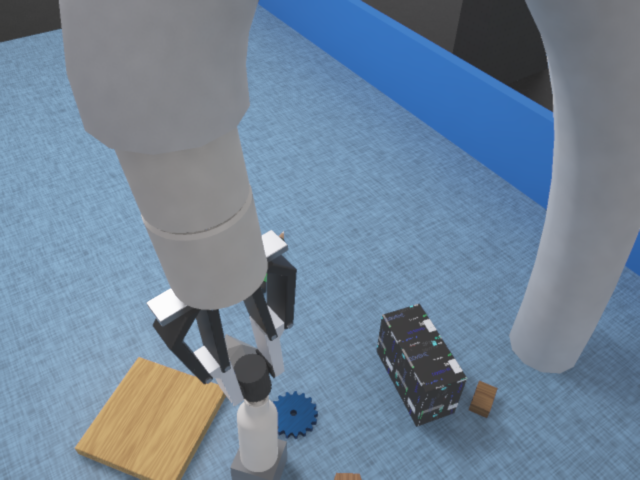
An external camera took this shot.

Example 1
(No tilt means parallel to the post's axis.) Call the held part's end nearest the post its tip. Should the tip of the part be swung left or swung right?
It should be swung left.
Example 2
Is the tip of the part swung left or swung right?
It's swung right.
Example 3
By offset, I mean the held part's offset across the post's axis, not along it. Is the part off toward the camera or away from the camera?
toward the camera
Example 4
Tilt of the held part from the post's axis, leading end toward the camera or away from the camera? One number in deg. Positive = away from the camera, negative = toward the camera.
5
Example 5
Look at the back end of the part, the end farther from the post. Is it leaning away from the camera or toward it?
Toward it
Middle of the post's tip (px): x=256, y=396
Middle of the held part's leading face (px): x=255, y=387
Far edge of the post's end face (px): x=255, y=386
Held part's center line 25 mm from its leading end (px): x=250, y=371
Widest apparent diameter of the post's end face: 24 px
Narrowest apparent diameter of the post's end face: 20 px
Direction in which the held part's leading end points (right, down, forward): [0.08, 0.70, 0.71]
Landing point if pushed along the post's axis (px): x=256, y=398
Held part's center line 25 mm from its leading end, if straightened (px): x=255, y=368
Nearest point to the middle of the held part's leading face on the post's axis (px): x=255, y=386
